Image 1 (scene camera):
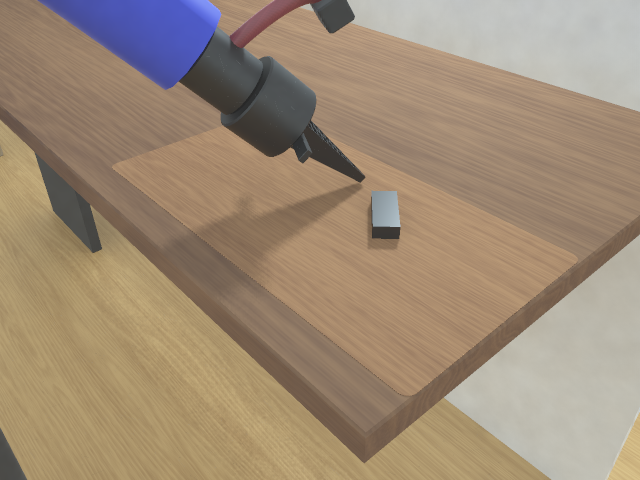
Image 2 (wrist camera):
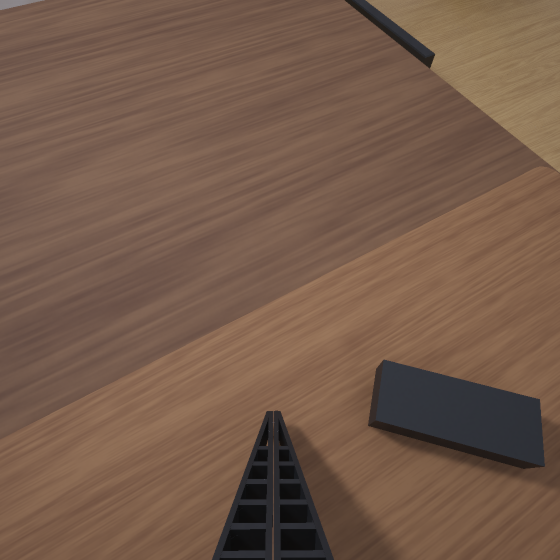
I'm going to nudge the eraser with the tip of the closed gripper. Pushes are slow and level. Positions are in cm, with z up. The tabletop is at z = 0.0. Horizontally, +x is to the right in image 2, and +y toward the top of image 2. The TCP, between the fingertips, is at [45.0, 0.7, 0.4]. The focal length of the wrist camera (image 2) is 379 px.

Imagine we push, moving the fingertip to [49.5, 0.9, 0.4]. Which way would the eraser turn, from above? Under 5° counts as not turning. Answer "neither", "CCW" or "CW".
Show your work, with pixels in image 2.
The push goes from [273, 419] to [388, 414].
In image 2, it goes mostly right.
The center of mass is at [452, 412].
The push's line passes through the center of mass.
Pushing right, through the center of mass, slides it with almost no turn.
Answer: neither

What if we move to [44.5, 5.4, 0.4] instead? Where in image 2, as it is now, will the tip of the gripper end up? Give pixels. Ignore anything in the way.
[262, 308]

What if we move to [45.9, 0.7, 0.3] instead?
[294, 419]

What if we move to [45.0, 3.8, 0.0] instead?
[274, 345]

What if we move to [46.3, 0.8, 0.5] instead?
[306, 416]
